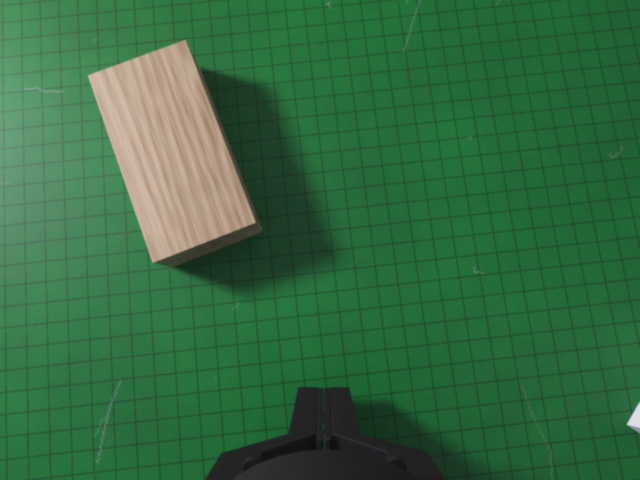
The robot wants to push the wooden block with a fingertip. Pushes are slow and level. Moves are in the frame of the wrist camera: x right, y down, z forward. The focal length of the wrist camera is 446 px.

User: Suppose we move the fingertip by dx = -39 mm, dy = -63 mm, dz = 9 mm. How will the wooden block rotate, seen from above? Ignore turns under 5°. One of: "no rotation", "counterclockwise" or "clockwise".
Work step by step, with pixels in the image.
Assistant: The push goes from [323, 398] to [221, 225].
In the image, it goes mostly up.
The center of mass is at [178, 156].
The push's line passes through the center of mass.
Pushing up, through the center of mass, slides it with almost no turn.
Answer: no rotation

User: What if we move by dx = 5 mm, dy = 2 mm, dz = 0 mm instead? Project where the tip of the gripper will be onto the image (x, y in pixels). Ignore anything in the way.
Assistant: [336, 405]

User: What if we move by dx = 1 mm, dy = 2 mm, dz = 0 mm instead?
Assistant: [325, 405]
